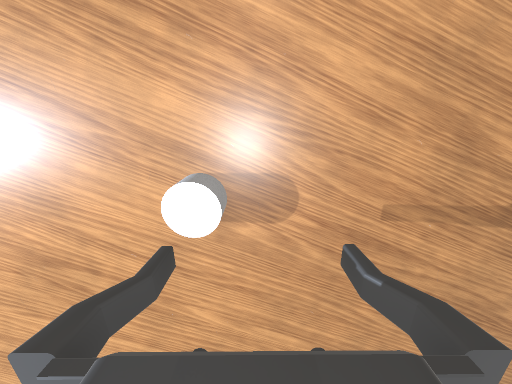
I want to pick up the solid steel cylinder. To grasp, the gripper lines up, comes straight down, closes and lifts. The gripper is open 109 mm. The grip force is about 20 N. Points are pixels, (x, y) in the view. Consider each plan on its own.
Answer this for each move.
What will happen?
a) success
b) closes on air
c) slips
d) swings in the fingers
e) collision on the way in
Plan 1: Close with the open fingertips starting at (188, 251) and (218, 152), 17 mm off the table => a
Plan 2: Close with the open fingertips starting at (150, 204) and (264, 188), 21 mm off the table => a
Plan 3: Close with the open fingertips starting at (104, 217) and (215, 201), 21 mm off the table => e
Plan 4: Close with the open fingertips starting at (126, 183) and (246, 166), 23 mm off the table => c
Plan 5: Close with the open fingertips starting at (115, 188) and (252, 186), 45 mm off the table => b
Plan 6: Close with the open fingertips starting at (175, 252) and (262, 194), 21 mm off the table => c
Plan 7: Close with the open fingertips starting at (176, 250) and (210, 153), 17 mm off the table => a
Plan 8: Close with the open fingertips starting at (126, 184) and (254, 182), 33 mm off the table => c
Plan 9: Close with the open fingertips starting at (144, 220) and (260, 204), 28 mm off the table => a
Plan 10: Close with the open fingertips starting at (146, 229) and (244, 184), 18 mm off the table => a
